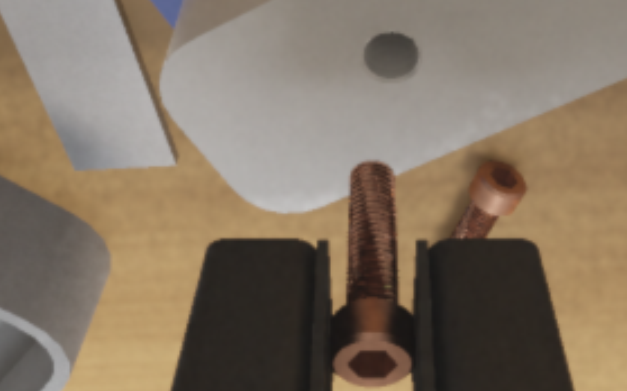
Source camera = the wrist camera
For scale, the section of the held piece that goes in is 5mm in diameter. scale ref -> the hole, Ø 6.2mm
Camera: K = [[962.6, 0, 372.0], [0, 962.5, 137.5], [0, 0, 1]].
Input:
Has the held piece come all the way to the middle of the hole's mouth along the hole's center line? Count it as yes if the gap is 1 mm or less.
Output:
no
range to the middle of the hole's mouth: 10.7 cm
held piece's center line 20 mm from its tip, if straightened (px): [372, 321]
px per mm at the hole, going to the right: 9.0
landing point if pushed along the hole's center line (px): [372, 109]
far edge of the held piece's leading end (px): [372, 192]
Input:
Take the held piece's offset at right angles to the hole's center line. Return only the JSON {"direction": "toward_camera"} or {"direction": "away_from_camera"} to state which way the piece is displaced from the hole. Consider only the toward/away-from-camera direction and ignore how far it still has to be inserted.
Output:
{"direction": "away_from_camera"}
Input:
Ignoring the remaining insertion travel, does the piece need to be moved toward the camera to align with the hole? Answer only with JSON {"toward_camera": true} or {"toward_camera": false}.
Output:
{"toward_camera": true}
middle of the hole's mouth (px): [391, 57]
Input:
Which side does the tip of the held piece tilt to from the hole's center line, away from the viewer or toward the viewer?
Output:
toward
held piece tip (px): [372, 176]
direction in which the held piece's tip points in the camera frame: [0.00, -0.65, 0.76]
